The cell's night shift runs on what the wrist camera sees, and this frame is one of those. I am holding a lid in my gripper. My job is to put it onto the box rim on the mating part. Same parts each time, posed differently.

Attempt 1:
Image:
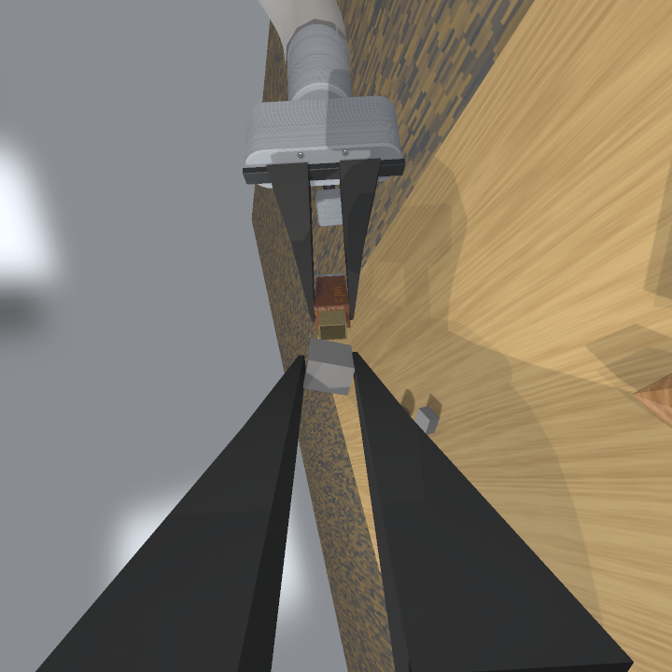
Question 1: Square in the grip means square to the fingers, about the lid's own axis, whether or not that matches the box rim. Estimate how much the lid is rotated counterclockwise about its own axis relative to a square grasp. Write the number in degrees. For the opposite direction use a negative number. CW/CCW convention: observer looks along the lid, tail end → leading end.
-15.4
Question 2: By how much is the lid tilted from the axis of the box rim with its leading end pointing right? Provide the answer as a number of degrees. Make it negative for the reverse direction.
0.1
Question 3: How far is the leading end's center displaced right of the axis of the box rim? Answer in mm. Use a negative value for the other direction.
-2.9
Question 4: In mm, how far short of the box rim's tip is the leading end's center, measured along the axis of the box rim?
20.6 mm

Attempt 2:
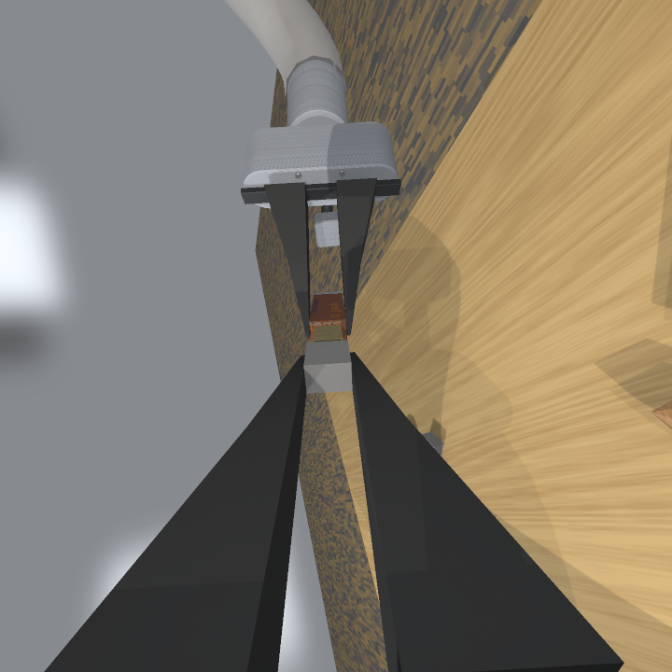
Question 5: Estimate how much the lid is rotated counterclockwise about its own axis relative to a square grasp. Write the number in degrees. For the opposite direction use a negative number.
0.0
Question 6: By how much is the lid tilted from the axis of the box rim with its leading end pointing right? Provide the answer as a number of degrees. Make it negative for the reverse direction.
0.0
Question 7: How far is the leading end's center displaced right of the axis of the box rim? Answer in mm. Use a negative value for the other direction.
0.0
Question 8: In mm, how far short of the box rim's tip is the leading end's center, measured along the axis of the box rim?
8.8 mm

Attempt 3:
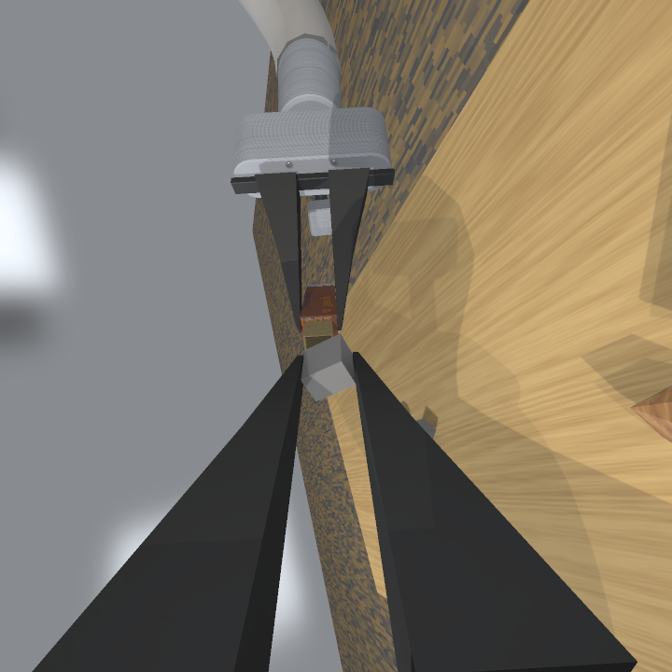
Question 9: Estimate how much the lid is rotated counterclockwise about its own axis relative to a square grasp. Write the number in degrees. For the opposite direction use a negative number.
25.2
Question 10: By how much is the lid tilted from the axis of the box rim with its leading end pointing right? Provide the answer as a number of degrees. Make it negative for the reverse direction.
1.2
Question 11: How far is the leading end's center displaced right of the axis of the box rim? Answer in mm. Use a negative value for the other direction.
6.2
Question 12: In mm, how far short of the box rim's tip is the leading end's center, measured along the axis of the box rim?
12.3 mm

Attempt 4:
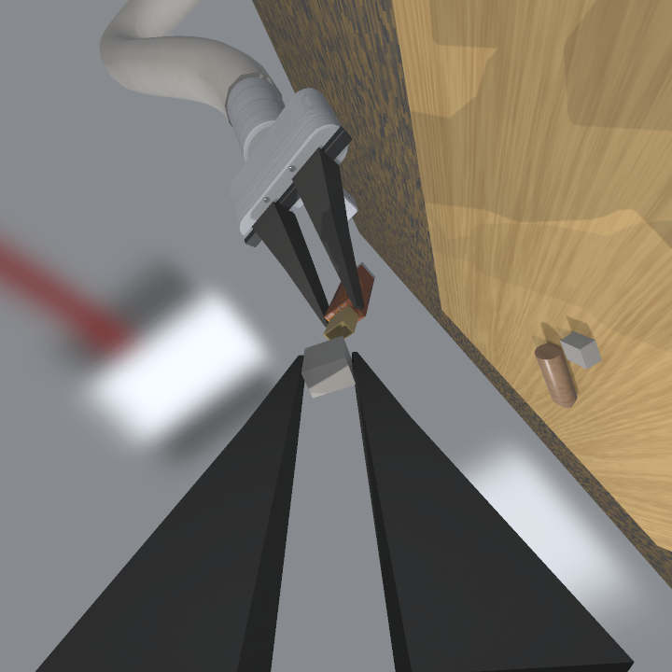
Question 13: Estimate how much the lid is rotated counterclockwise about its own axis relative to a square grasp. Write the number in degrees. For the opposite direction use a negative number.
16.6
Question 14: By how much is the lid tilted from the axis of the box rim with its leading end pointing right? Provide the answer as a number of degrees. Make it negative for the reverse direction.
-8.9
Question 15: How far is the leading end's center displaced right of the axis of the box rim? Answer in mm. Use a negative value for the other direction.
-1.6
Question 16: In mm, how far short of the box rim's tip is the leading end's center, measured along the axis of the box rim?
25.8 mm

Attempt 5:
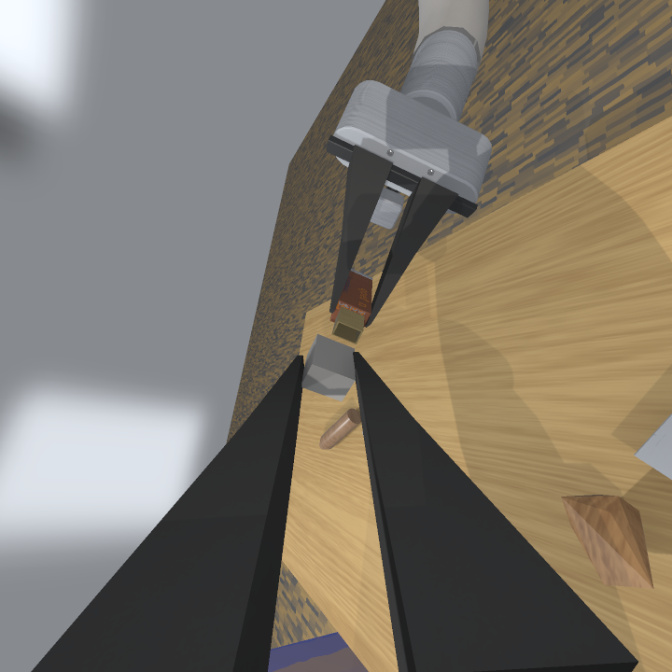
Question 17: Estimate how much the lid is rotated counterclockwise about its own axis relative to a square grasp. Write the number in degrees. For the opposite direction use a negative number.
-26.9
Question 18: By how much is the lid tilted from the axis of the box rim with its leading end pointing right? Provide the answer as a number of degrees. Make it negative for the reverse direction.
-4.7
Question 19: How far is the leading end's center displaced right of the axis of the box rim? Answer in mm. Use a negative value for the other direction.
-7.5
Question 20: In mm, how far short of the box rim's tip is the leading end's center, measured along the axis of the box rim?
26.2 mm

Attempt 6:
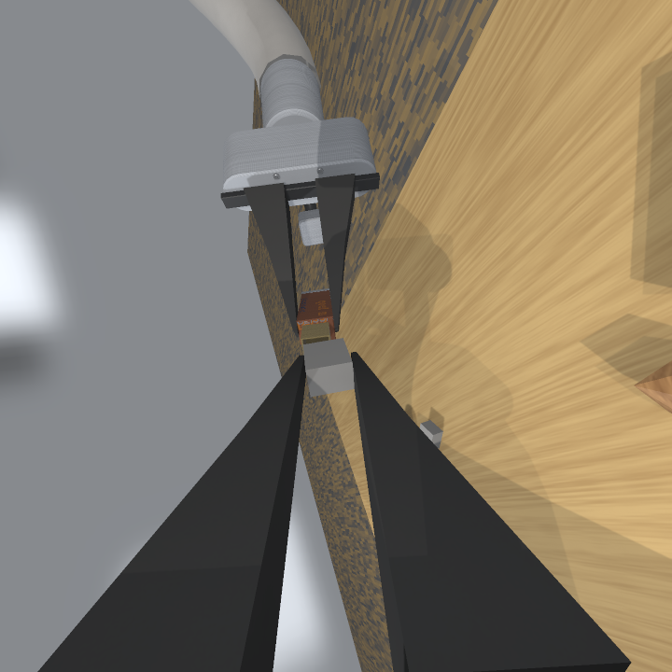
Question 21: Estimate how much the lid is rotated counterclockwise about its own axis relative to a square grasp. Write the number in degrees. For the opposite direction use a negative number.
3.6
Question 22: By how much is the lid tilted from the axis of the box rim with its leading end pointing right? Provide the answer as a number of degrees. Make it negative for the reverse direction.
-5.1
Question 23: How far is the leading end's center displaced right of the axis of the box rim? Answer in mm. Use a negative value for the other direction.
4.9
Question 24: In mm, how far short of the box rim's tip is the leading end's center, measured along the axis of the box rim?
12.3 mm

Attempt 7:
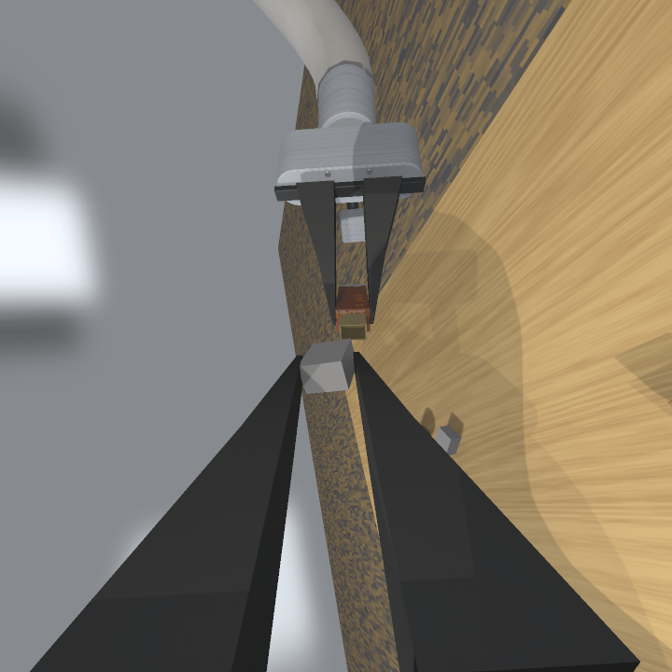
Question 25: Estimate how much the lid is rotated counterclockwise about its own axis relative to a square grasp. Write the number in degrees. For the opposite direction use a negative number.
11.4
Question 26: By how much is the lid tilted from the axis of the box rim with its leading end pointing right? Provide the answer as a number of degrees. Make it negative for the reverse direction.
9.7
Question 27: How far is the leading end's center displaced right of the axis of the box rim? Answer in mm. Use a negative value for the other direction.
-10.3
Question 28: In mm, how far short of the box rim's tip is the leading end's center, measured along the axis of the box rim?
26.5 mm

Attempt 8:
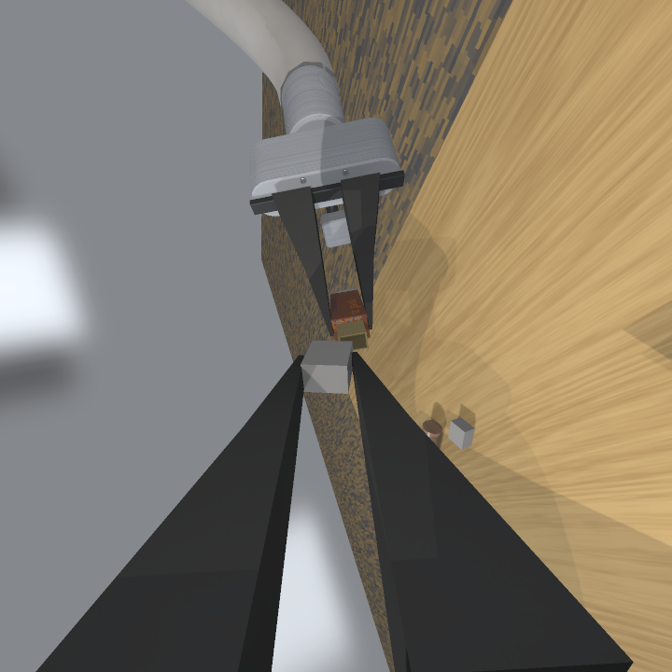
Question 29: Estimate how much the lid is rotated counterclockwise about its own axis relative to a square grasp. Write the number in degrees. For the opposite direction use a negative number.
-0.3
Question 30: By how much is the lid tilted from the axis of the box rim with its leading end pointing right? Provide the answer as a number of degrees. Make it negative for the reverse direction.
9.7
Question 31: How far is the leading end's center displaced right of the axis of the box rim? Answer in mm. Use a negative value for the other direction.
-12.6
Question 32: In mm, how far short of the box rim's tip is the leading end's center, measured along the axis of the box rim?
14.2 mm
